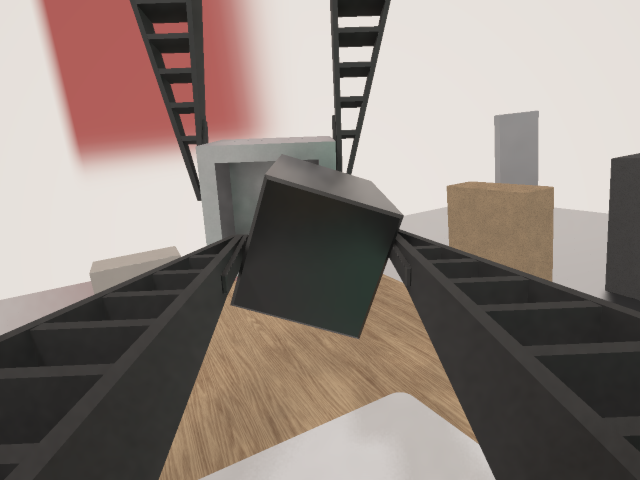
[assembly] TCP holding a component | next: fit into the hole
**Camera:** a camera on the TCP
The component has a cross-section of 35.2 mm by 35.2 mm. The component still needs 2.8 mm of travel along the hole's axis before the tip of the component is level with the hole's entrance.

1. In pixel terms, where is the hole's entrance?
(270, 212)
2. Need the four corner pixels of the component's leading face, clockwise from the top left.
(283, 156), (368, 182), (341, 261), (261, 238)
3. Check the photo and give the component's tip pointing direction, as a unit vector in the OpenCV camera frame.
[-0.02, -0.27, 0.96]
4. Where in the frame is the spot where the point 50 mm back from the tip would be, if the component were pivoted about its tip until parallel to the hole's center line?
(315, 248)
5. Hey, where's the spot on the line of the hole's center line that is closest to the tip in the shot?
(269, 213)
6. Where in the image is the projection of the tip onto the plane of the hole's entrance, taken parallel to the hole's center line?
(313, 209)
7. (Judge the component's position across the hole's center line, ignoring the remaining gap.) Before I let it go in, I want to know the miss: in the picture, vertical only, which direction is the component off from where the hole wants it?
Up
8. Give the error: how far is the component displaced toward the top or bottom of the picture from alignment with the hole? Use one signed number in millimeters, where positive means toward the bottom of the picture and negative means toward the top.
-1 mm
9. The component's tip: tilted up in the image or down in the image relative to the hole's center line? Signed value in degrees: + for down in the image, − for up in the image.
0
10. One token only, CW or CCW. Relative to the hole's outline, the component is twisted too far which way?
CW
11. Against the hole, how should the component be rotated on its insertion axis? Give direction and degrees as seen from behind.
Anticlockwise 19°
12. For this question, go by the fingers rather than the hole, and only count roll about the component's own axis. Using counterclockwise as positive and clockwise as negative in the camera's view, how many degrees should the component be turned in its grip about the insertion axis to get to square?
+19°
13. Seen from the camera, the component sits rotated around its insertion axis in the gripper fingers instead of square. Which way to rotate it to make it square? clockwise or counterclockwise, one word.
counterclockwise
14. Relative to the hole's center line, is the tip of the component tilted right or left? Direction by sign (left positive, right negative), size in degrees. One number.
0
